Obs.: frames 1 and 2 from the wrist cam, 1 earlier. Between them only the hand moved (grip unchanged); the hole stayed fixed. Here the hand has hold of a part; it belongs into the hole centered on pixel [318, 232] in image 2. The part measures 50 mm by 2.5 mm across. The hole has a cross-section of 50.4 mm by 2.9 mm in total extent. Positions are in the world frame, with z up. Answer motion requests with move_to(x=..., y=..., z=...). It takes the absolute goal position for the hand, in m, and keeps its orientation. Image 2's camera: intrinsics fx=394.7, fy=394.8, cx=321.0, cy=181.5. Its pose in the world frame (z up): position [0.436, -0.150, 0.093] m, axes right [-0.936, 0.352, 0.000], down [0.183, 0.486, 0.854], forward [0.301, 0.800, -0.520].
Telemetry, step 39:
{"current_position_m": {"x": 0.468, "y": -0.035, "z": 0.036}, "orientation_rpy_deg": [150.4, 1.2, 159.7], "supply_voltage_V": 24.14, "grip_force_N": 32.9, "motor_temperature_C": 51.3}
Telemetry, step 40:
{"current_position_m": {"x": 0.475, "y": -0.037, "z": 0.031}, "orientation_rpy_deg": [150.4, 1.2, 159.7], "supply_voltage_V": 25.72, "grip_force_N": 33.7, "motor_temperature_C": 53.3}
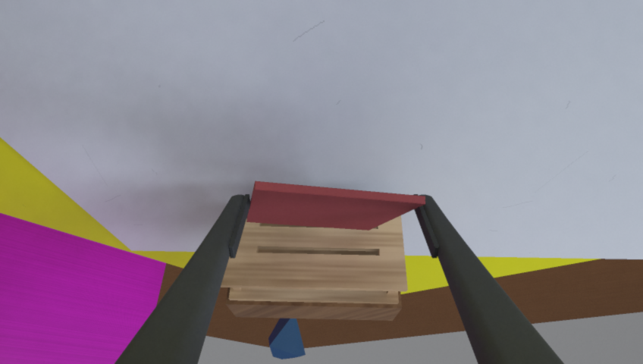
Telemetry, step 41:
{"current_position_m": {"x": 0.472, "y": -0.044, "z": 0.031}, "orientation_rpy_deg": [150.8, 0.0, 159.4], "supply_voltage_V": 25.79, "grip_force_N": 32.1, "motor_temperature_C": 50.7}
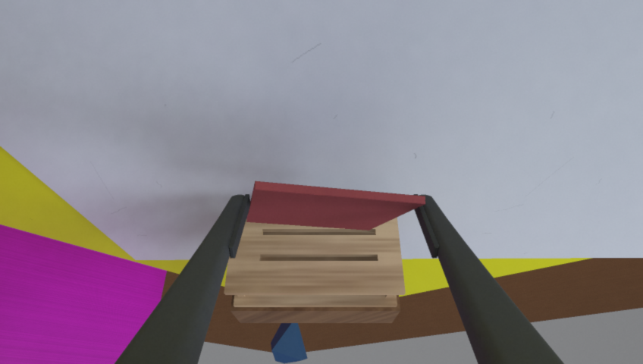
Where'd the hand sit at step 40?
{"x": 0.475, "y": -0.037, "z": 0.031}
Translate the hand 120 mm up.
move_to(x=0.472, y=-0.044, z=0.151)
